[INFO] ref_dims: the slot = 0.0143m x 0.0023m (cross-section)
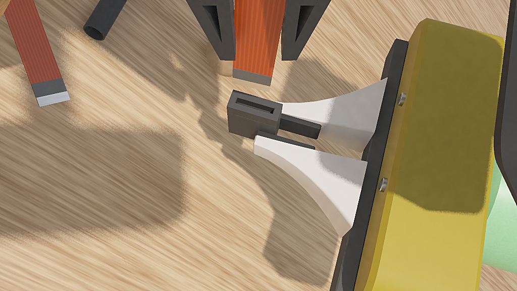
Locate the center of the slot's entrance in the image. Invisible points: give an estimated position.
(254, 105)
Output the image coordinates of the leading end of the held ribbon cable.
(250, 86)
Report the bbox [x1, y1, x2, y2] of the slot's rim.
[235, 97, 274, 113]
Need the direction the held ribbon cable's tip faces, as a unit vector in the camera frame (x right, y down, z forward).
[-0.07, 0.36, 0.93]
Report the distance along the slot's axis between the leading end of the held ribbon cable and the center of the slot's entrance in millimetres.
13 mm
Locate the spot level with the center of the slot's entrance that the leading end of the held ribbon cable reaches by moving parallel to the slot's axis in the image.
(250, 104)
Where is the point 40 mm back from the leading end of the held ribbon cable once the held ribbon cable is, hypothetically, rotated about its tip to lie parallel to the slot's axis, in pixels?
(252, 9)
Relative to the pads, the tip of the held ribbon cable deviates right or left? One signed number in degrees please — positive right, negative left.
-4
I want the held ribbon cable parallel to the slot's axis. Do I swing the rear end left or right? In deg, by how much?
left, 2°
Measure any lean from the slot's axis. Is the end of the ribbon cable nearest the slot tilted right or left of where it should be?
left
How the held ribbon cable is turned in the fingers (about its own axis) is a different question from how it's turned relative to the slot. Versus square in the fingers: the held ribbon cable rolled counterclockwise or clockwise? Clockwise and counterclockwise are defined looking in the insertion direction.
clockwise
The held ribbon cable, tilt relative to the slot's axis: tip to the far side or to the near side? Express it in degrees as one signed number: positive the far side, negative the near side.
1
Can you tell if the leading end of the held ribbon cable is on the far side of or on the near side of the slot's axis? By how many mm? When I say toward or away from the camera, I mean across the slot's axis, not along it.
0 mm
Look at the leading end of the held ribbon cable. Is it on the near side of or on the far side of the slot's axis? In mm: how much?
0 mm
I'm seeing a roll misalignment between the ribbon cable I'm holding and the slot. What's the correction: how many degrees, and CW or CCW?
5° CW
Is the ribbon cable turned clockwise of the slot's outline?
No.
